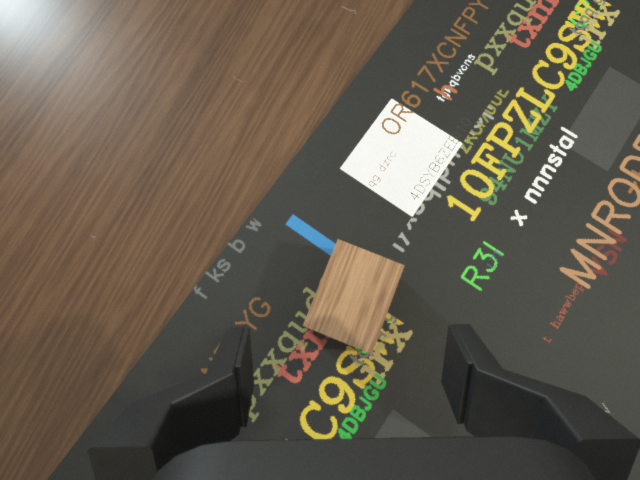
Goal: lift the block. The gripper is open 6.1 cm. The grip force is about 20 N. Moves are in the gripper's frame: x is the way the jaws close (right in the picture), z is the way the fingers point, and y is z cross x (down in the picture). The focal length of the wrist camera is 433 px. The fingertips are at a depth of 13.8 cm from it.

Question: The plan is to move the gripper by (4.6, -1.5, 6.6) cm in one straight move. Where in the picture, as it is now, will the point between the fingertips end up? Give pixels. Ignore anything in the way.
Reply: (440, 231)

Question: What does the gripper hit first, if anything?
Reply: The block
